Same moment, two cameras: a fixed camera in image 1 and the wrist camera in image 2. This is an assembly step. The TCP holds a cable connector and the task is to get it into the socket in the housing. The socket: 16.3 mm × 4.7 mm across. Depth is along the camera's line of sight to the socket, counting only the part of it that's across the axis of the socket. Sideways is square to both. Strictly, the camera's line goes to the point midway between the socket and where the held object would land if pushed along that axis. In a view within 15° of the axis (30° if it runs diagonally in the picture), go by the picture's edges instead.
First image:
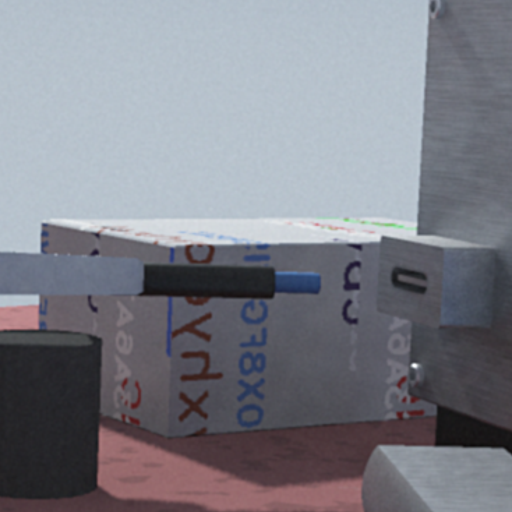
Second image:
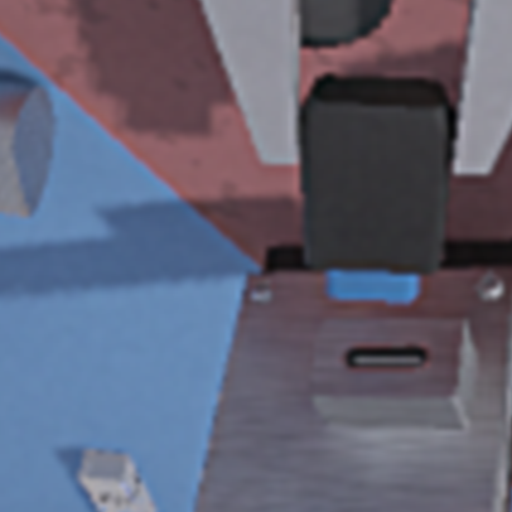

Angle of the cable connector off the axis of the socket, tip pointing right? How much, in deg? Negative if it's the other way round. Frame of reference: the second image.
-13.5
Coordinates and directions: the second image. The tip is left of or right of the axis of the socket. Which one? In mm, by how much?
right, 2.6 mm
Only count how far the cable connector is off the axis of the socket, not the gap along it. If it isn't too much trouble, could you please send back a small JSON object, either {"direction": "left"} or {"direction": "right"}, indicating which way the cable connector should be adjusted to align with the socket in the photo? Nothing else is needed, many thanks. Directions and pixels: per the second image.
{"direction": "left"}
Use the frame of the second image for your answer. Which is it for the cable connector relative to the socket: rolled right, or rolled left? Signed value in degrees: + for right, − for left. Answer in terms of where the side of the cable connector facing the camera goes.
5.5
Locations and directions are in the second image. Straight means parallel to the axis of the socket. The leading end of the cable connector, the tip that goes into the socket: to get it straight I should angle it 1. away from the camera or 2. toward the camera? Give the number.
2
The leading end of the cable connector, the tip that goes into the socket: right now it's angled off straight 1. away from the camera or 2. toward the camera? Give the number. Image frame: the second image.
1
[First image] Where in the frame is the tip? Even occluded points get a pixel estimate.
[314, 283]
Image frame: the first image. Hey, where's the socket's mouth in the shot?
[409, 280]
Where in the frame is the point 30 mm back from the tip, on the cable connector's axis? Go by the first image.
[174, 279]
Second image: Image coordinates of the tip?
[371, 290]
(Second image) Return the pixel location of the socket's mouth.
[386, 357]
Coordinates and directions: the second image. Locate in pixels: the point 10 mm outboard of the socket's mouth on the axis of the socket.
[373, 329]
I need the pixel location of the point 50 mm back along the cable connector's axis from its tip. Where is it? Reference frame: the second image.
[378, 95]
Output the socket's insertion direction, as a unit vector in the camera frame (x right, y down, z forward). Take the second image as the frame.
[0.17, 0.57, 0.81]
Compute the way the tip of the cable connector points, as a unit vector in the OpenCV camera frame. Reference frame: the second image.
[-0.10, 0.55, 0.83]
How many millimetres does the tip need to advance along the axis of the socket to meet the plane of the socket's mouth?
21.6 mm
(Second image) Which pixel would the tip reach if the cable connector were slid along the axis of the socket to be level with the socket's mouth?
[399, 353]
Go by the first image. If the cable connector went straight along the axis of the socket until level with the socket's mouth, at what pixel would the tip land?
[403, 282]
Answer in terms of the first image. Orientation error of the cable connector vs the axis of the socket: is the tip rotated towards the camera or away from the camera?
towards
